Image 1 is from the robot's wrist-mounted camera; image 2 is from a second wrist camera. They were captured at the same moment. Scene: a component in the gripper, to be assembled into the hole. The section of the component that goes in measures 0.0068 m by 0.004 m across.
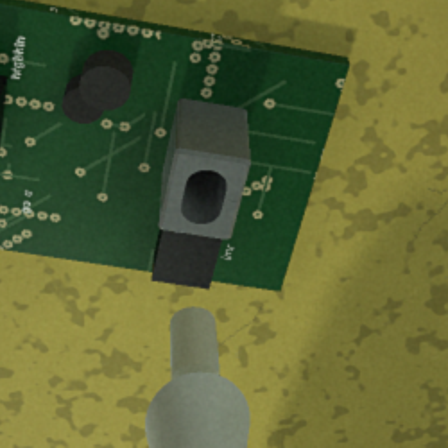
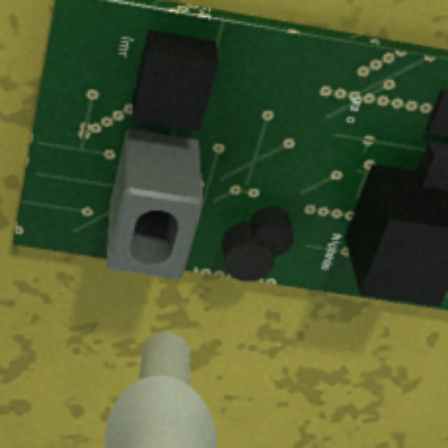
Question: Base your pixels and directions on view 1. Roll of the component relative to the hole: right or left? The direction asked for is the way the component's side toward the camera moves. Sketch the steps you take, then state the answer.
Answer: Across its tip, its midline runs from (169, 331) to (215, 329)
Matched to the hole, that would run from (170, 329) to (214, 332)
So it's rolled about 11° left
=> Left
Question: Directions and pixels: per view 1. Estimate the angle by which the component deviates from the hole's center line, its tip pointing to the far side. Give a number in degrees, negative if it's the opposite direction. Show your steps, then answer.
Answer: Tip at (192, 330)
10 mm back along its center line: (198, 435)
If it were straight, that would be at (190, 425)
The difference has a component of 10.4 px to the far side
At about 8.72 px/mm, that's 10.4 / 8.72 = 1.2 mm
Its rear end leans asin(1.2 / 10) = 7° that way, so its tip points to the near side
=> -7
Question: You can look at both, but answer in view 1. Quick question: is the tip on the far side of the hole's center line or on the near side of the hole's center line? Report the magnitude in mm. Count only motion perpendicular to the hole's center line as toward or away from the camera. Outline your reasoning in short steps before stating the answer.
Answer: View 1: tip at (192, 330), hole at (203, 197)
View 2: tip at (165, 363), hole at (154, 237)
Let g be the gap along the axis, d the offset away from view 1's camera, and s the offset to the right in view 1
s ≈ -0.9 mm
In view 1 it looks 11.6 mm out along the axis: 0.61 g + 0.79 d + 0.01 s = 11.6
In view 2 it looks 10.2 mm out along the axis: 0.66 g - 0.75 d - 0.02 s = 10.2
Solving: g = 17.1 mm, d = 1.5 mm
=> Far side, 1.5 mm
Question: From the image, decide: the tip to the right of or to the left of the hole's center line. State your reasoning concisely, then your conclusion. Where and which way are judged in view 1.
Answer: Tip at (192, 330), hole at (203, 197)
Gap along the axis ≈ 17.1 mm
Pushed straight in, it lands at (194, 209)
Its miss has a component of 8.8 px left
Scale that way ≈ 9.53 px/mm
Offset = 8.8 / 9.53 = 0.9 mm
=> Left
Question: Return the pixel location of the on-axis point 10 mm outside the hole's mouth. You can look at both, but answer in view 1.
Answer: (203, 262)
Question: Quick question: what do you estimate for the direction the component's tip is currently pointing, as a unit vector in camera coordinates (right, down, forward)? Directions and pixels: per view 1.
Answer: [-0.06, -0.56, 0.83]
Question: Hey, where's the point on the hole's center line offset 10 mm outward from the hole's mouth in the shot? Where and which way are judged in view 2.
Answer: (154, 312)
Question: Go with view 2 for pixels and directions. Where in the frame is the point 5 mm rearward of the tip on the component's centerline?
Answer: (163, 407)
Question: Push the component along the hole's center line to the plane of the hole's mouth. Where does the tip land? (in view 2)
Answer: (163, 225)
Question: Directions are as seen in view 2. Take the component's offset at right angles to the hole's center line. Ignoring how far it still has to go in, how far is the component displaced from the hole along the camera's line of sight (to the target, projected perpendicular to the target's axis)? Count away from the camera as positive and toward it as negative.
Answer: -1.5 mm
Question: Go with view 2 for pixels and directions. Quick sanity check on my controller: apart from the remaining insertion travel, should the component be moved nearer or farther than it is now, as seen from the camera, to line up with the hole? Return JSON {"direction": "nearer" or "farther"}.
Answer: {"direction": "farther"}
